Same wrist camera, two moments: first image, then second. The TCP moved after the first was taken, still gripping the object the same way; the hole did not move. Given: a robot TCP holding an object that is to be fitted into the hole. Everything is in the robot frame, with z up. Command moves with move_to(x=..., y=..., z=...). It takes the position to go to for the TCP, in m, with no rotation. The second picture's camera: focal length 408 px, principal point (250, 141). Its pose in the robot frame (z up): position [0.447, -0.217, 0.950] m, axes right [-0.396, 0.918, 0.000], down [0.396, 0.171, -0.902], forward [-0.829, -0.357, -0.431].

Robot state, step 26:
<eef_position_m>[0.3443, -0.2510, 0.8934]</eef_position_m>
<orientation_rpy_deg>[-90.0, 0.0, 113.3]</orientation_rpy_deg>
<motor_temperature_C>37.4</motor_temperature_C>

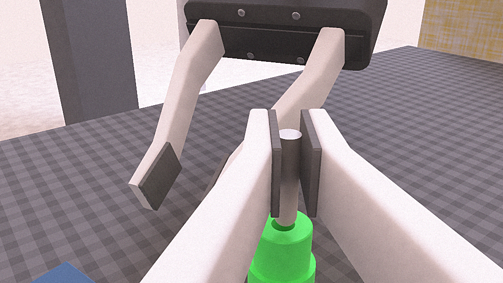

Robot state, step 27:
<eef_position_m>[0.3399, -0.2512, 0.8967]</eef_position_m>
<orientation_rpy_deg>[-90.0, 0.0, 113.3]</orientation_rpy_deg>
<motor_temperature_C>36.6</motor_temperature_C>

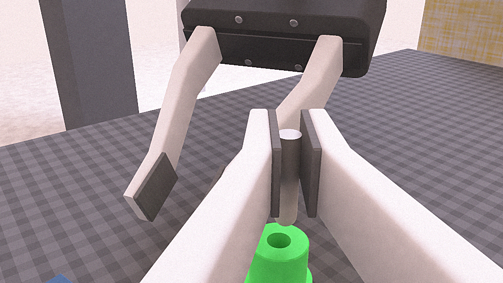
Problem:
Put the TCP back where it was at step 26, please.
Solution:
move_to(x=0.3443, y=-0.2510, z=0.8934)

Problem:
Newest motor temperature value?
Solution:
36.6 C
